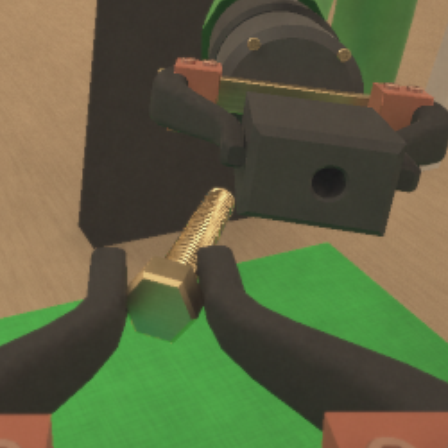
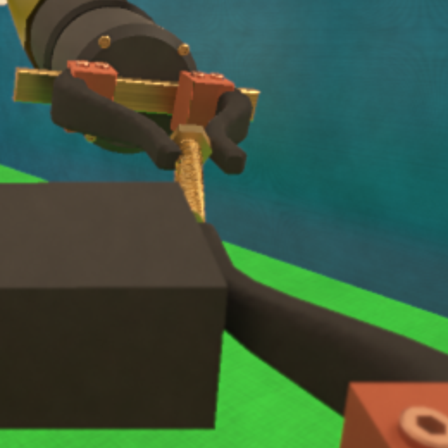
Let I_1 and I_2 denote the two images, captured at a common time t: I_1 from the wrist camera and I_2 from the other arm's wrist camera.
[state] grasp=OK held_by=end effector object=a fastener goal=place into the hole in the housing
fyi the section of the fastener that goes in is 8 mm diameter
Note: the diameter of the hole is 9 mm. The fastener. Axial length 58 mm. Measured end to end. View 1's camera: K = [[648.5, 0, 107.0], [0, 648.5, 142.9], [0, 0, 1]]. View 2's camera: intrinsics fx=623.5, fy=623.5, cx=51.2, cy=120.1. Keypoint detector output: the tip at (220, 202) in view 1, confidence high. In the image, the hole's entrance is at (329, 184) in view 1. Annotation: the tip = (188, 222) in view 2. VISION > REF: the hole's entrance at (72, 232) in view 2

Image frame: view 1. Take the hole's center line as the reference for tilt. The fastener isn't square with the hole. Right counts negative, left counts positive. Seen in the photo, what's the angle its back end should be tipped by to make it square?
-11°
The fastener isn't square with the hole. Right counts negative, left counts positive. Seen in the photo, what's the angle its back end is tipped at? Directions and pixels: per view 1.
11°
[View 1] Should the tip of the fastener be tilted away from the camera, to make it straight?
No
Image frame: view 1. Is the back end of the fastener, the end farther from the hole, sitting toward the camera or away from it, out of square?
Toward the camera
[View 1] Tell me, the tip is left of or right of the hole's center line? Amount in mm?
left, 28.2 mm
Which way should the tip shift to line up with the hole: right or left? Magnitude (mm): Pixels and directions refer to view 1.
right, 28.2 mm
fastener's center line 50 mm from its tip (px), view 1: (168, 290)
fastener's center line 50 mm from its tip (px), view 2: (189, 150)
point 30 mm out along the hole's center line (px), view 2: (70, 179)
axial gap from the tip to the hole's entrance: 13.4 mm
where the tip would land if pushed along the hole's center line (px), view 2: (200, 250)
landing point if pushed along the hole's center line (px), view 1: (220, 183)
